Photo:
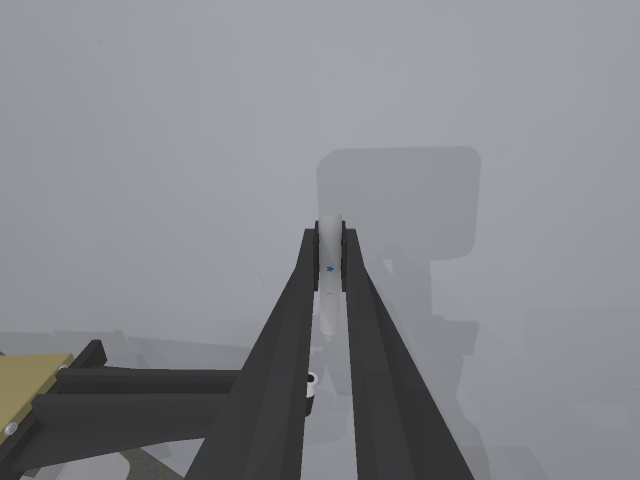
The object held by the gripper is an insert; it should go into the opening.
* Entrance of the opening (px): (309, 378)
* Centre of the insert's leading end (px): (329, 340)
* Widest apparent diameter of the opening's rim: 10 px
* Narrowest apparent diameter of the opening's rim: 8 px
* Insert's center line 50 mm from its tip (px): (330, 243)
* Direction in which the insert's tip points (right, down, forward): [0.01, 0.90, 0.43]
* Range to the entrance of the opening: 17.6 cm
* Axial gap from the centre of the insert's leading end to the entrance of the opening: 0.029 m
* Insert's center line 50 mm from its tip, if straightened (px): (351, 242)
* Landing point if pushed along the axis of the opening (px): (319, 386)
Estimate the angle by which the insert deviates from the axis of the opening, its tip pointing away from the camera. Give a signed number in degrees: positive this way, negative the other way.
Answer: 3
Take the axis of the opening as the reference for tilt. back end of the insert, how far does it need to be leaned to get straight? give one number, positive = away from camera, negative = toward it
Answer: +3°
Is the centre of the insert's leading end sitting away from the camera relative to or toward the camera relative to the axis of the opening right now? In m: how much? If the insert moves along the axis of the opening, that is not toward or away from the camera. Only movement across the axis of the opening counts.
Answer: Toward, 0.003 m
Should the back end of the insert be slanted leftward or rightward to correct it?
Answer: It should be slanted rightward.
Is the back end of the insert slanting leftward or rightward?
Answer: It slants leftward.
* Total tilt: 10°
